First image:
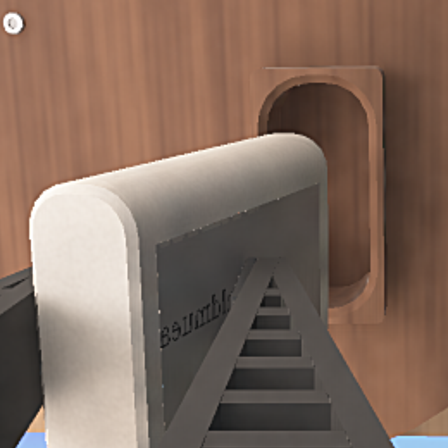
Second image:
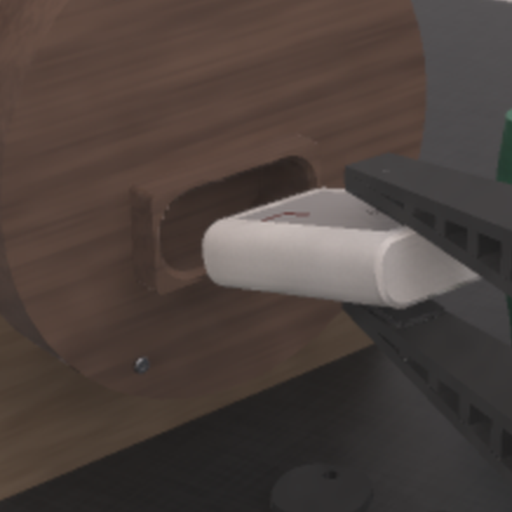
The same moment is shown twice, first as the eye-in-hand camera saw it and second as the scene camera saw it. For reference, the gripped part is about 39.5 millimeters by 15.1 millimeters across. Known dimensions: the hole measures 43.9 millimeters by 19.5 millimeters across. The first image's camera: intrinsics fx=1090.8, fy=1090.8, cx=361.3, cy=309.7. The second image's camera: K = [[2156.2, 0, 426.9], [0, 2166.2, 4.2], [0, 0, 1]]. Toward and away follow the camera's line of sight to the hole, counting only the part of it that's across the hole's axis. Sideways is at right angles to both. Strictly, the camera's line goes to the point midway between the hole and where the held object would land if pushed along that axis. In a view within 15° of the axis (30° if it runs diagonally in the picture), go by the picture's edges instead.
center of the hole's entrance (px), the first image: (318, 199)
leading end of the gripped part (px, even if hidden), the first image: (290, 245)
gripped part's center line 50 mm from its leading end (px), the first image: (147, 315)
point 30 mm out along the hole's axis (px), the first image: (299, 226)
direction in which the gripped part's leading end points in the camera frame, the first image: [0.33, -0.24, 0.91]
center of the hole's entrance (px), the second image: (240, 216)
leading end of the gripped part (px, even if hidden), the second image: (272, 235)
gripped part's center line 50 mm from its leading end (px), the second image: (408, 248)
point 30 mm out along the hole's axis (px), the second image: (319, 255)
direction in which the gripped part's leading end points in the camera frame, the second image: [-0.63, 0.03, 0.78]
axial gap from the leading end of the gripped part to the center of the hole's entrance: 19.4 mm
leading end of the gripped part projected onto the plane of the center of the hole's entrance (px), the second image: (222, 211)
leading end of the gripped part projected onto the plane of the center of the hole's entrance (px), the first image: (303, 226)
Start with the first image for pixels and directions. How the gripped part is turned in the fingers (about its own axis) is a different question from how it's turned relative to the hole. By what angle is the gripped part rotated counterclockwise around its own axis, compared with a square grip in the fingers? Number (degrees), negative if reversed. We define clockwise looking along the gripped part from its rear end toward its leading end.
0
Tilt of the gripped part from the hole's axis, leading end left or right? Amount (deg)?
right, 15°
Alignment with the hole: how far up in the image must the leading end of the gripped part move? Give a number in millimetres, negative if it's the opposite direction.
+5.3
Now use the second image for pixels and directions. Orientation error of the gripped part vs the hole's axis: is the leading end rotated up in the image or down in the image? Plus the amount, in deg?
down, 12°
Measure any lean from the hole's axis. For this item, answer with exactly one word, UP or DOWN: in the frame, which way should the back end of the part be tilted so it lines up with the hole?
DOWN
